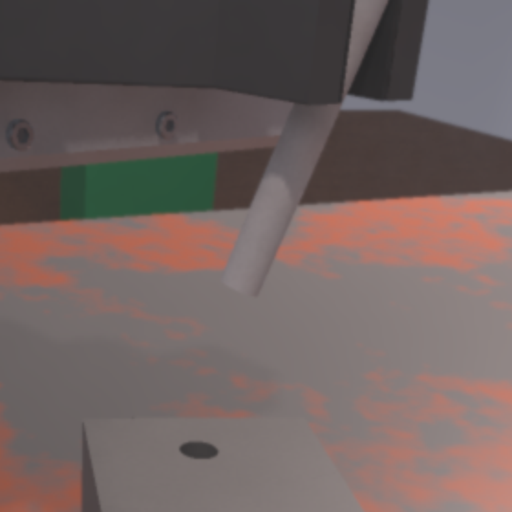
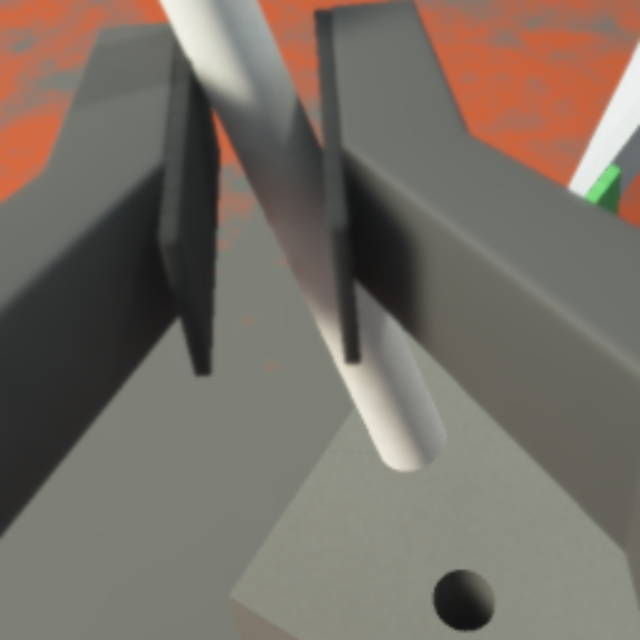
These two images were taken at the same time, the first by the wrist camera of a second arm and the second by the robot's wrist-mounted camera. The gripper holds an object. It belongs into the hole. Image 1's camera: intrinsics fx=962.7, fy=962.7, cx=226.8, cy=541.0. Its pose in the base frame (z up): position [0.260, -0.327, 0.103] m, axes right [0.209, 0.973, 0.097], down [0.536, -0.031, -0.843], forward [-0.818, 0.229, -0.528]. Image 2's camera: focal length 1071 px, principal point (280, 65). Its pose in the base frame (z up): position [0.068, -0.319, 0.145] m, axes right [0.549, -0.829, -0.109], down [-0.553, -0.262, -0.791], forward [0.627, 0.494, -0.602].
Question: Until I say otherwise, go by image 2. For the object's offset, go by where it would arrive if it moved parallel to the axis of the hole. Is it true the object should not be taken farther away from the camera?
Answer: Yes
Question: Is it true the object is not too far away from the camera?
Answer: No
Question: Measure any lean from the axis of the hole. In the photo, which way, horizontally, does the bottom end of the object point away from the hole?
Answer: Right
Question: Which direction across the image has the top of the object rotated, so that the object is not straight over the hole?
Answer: Left
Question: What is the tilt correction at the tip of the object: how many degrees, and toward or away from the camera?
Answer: 9° away from the camera
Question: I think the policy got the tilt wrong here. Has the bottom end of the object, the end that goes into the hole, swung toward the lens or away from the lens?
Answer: toward
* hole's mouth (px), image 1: (198, 450)
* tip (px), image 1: (239, 287)
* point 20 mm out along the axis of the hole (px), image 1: (209, 336)
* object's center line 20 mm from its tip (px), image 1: (293, 160)
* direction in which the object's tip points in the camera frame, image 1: [-0.39, 0.82, 0.42]
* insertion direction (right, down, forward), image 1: [-0.10, 0.84, 0.53]
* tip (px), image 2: (412, 442)
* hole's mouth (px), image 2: (464, 600)
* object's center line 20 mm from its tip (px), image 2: (338, 280)
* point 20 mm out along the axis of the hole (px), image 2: (462, 496)
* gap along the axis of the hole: 27.5 mm
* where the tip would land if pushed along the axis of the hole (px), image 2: (421, 590)
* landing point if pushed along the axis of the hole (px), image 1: (222, 446)
